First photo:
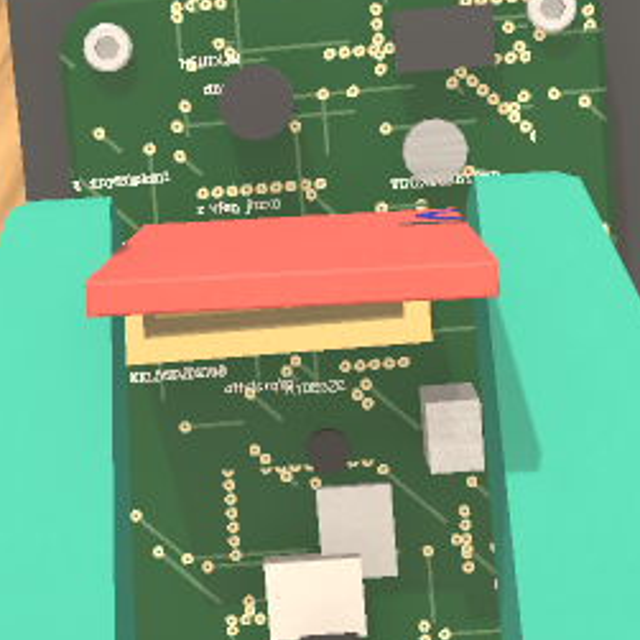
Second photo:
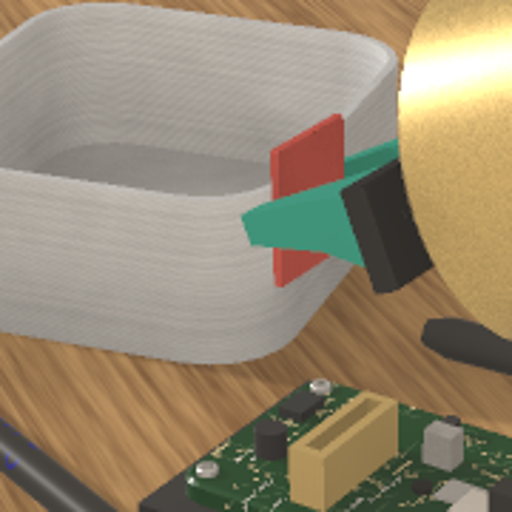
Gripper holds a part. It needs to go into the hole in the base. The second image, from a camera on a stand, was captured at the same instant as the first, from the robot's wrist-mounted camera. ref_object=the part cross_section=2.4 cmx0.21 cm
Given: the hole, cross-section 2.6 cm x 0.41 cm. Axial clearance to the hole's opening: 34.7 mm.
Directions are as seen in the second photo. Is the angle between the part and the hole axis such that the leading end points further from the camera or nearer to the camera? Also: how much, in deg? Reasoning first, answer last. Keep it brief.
If it were straight, the part would be seen about 64° from end-on
It's seen about 63° from end-on
Its rear end leans 64 - 63 = 1° nearer to the camera, so its leading end points further from the camera
Answer: further, 1°
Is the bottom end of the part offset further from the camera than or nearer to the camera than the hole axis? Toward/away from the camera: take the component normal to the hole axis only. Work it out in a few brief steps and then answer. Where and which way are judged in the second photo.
Leading end at [310, 266], hole at [344, 423]
Gap along the axis ≈ 34.7 mm
Pushed straight in, it lands at [312, 404]
Its miss has a component of 19.9 px further from the camera
Scale that way ≈ 2.16 px/mm
Offset = 19.9 / 2.16 = 9.2 mm
Answer: further
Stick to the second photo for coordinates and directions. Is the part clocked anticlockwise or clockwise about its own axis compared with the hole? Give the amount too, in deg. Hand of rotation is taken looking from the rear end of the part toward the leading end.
clockwise, 2°
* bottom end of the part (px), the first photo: [299, 229]
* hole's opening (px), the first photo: [272, 308]
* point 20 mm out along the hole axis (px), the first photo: [268, 342]
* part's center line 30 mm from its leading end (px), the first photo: [291, 285]
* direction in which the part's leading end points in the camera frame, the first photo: [0.07, -0.11, 0.99]
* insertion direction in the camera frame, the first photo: [0.05, -0.10, 0.99]
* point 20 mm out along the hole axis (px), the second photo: [344, 344]
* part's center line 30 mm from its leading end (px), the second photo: [307, 140]
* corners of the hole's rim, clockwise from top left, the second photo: [304, 445], [367, 397], [383, 402], [320, 450]
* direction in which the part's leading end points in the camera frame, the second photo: [-0.01, 0.84, 0.54]
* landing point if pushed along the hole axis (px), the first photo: [298, 193]
